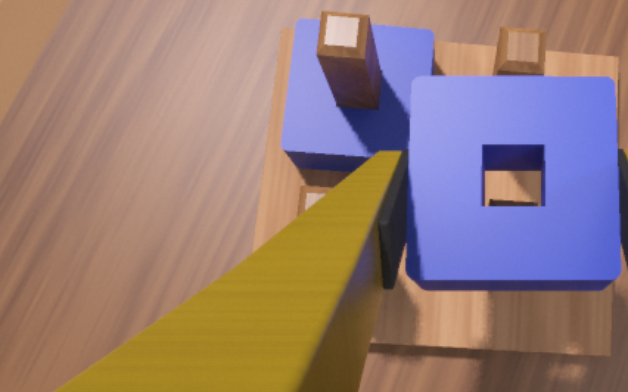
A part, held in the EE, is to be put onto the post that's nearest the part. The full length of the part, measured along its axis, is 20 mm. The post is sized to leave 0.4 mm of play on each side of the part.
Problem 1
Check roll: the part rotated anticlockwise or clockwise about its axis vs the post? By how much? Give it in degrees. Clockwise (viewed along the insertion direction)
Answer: anticlockwise, 3 degrees
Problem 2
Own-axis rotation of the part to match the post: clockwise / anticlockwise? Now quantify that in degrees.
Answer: clockwise, 3 degrees
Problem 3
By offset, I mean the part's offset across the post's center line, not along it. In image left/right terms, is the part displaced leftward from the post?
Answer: Yes
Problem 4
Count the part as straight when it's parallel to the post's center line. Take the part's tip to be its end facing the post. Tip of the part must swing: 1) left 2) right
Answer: 1
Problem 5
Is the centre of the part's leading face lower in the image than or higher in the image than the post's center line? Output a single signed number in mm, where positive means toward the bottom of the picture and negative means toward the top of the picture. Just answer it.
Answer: -3.5
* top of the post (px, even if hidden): [513, 223]
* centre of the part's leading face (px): [513, 197]
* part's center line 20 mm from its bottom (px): [513, 175]
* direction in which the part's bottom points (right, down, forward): [0.00, 0.23, 0.97]
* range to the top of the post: 17.8 cm
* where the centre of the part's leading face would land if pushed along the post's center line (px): [508, 208]
